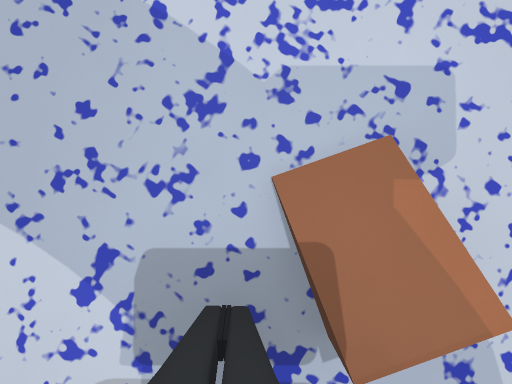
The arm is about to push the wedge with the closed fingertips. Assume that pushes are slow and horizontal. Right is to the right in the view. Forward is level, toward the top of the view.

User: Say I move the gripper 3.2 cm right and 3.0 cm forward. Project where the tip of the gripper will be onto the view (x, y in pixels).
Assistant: (313, 233)

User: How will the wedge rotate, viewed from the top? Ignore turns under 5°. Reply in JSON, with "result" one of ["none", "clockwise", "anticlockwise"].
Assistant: {"result": "clockwise"}
